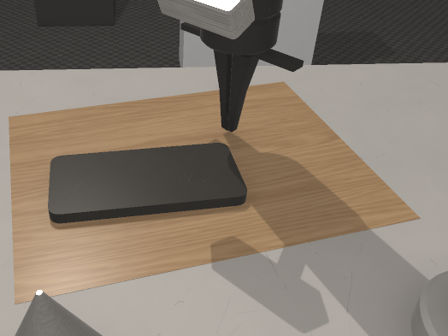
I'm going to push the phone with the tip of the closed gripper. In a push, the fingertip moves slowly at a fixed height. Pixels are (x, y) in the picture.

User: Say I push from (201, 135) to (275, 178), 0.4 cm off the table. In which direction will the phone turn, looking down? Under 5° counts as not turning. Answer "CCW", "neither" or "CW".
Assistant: CW

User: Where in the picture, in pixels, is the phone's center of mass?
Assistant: (145, 179)

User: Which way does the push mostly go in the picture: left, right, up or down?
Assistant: right
